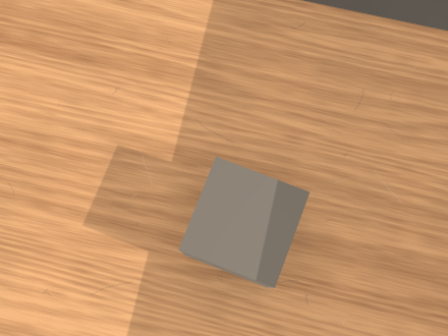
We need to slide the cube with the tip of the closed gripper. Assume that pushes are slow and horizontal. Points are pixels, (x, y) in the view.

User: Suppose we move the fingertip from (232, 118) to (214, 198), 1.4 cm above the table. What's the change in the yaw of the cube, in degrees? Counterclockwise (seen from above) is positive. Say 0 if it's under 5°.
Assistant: 24

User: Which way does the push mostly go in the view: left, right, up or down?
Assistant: down
